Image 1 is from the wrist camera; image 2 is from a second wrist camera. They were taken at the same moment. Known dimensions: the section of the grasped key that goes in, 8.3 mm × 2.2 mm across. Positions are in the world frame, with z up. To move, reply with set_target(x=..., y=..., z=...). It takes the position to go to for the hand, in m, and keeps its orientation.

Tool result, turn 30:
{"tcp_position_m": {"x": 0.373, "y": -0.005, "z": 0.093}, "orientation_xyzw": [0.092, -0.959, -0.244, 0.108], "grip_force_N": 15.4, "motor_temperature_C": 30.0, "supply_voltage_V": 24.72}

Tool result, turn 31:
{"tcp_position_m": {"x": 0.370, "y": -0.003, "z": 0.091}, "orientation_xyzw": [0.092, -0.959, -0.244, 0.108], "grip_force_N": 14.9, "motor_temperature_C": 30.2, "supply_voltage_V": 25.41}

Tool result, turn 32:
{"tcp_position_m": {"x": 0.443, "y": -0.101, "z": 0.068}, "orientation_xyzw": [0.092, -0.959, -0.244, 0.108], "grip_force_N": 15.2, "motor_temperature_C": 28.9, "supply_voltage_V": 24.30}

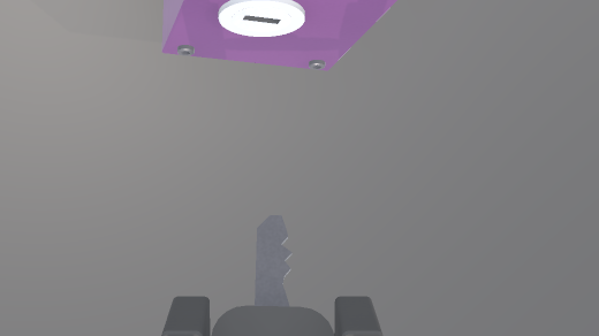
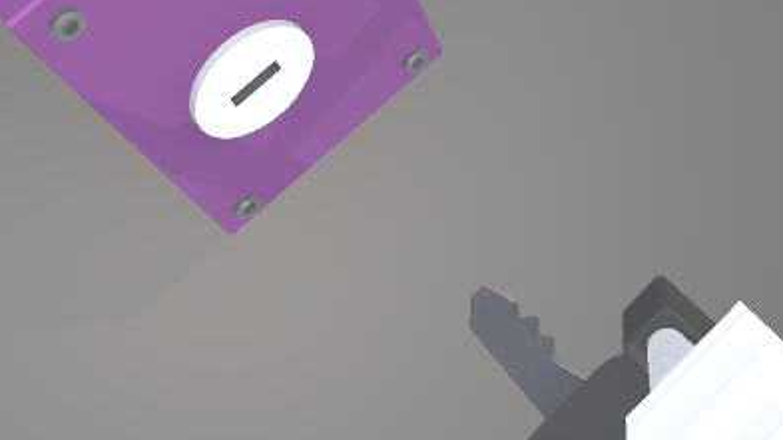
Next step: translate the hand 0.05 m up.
set_target(x=0.443, y=-0.101, z=0.118)

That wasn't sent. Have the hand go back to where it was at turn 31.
set_target(x=0.370, y=-0.003, z=0.091)
